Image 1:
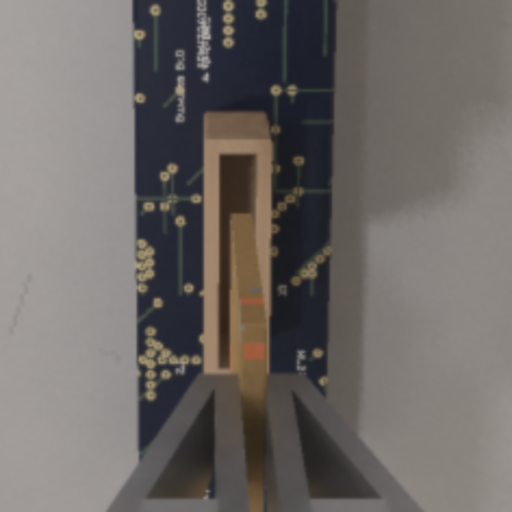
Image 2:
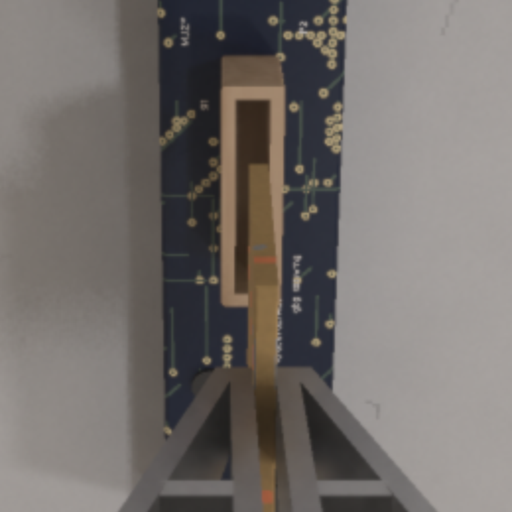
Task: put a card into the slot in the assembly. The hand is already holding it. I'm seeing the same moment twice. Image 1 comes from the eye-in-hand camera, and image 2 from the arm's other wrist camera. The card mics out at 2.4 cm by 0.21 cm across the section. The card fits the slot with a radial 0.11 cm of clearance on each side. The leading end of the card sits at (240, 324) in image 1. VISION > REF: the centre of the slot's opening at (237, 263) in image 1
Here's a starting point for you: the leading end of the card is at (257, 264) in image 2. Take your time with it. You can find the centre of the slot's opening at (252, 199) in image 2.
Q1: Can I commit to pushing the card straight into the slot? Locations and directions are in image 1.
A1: Yes. It's lined up and straight, so guide it straight in.
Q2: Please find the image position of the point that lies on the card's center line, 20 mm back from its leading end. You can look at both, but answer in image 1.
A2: (247, 402)
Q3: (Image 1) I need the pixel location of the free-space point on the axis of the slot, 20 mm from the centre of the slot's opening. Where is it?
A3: (241, 324)
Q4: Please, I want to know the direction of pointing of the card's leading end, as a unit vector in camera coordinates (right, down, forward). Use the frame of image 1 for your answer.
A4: [-0.01, -0.29, 0.96]
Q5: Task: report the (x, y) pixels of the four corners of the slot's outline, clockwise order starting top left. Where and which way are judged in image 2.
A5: (235, 99), (270, 99), (267, 294), (234, 294)
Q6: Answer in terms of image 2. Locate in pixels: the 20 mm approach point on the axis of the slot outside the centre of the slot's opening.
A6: (256, 264)
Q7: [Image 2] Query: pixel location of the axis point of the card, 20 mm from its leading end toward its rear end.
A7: (261, 345)
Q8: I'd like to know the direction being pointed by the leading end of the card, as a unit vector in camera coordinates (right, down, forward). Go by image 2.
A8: [0.01, -0.38, 0.92]
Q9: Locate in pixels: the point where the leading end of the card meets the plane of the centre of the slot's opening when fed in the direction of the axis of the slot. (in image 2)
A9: (253, 199)
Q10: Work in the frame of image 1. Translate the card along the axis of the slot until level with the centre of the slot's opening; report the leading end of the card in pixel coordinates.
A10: (235, 263)
